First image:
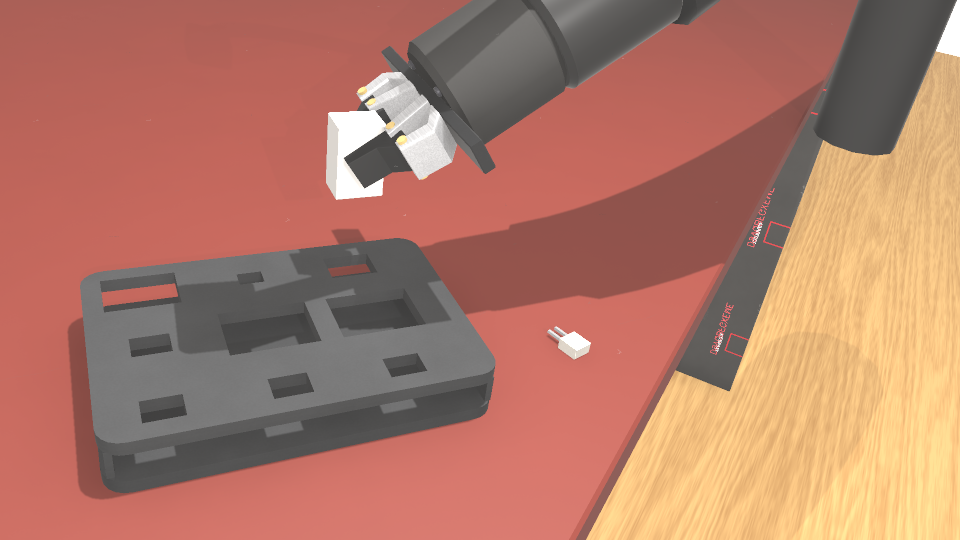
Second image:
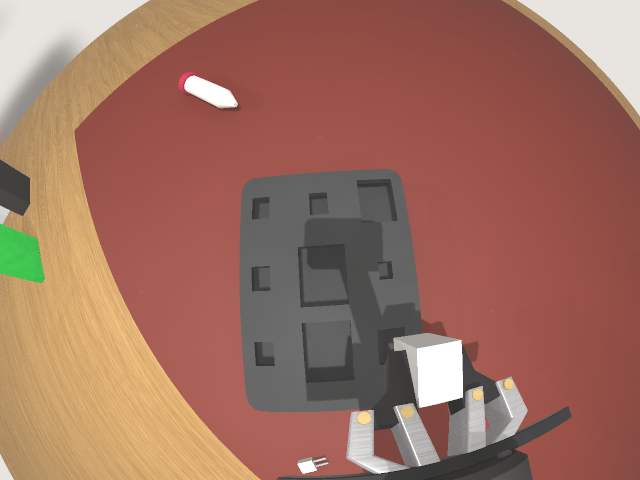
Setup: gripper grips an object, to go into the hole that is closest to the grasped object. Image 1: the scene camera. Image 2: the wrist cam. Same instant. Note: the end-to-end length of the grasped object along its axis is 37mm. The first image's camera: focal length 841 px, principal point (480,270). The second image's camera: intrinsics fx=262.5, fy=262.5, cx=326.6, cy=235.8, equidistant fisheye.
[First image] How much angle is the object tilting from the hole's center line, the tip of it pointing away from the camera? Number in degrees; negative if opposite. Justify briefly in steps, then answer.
If it were straight, the object would be seen about 62° from end-on
It's seen about 62° from end-on
Its back end leans 62 - 62 = 0°
=> 0
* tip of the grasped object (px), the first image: (353,189)
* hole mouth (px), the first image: (350,265)
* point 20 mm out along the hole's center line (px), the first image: (351,231)
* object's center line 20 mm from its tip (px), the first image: (355,152)
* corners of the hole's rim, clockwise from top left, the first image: (322,258), (366,253), (377,272), (332,278)
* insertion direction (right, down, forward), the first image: [-0.12, 0.84, 0.53]
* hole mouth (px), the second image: (392,346)
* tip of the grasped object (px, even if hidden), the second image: (412,357)
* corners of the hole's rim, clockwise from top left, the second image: (377,330), (404,326), (406,361), (379,365)
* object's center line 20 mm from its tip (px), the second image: (426,365)
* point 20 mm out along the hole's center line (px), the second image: (400,350)
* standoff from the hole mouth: 43.8 mm
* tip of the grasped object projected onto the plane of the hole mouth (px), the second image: (392,346)
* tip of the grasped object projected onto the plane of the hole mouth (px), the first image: (349,265)
